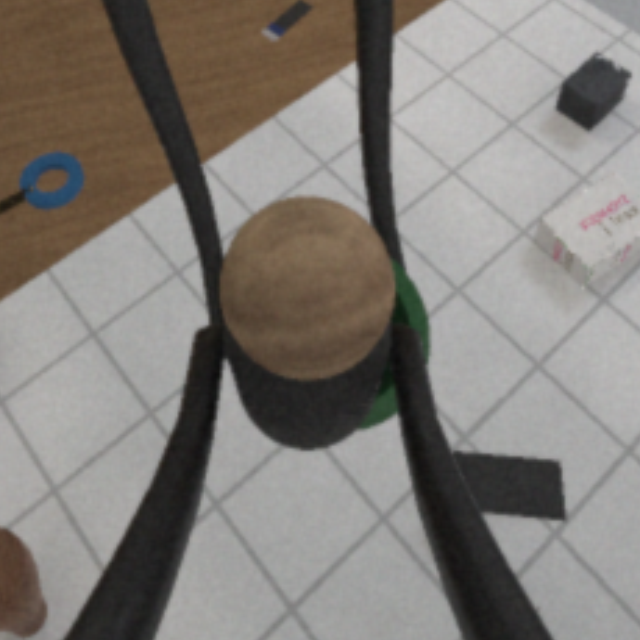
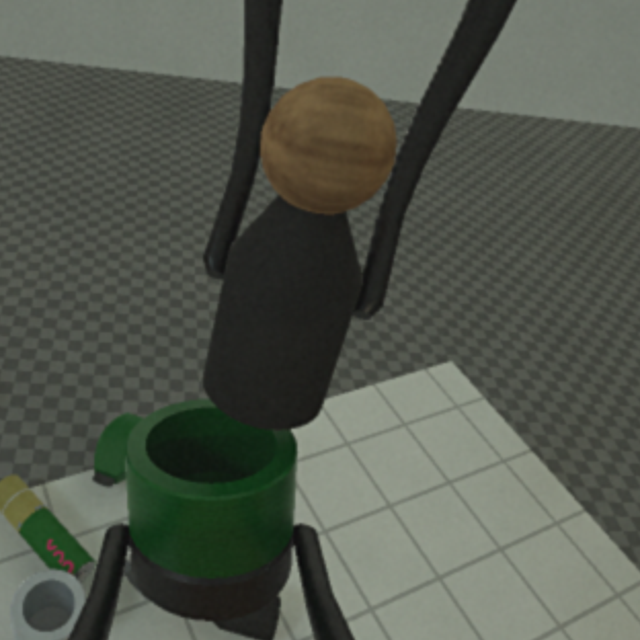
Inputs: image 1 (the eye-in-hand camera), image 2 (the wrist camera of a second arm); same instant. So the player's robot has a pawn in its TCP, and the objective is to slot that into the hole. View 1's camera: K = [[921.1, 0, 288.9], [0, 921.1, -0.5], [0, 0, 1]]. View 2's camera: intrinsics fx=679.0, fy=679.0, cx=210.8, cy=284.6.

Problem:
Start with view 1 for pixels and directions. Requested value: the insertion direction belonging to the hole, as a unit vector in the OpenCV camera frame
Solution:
[-0.18, 0.45, 0.87]
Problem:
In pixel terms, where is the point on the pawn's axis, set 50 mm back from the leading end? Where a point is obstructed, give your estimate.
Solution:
(306, 270)
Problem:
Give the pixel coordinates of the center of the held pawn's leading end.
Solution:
(307, 372)
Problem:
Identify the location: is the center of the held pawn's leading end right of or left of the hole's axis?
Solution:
Left
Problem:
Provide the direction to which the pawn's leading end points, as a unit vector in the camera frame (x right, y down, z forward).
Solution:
[0.02, 0.55, 0.83]
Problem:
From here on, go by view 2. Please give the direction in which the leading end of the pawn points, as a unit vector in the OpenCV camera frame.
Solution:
[-0.17, 0.86, 0.49]
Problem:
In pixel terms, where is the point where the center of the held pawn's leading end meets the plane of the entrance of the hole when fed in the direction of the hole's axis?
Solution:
(261, 424)
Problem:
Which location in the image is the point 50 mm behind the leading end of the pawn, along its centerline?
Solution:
(336, 111)
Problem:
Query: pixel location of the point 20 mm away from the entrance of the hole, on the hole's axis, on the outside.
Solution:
(211, 336)
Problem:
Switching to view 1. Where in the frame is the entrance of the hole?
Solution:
(343, 330)
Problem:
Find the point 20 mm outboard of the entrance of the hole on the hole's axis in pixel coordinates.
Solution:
(376, 311)
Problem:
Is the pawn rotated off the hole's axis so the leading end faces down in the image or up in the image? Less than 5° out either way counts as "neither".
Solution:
Down
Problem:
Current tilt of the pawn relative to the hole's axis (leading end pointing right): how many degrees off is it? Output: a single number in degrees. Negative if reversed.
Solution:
12
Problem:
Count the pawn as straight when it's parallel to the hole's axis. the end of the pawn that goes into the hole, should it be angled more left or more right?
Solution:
left
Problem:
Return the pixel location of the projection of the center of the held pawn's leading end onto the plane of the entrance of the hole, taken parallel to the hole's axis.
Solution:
(298, 376)
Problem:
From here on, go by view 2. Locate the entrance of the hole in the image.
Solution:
(211, 441)
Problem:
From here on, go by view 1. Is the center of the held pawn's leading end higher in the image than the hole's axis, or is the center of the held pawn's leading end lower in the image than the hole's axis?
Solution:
Lower
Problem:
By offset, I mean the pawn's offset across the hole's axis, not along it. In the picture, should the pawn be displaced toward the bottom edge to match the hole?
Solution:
No
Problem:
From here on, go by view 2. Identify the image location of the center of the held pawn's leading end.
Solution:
(262, 390)
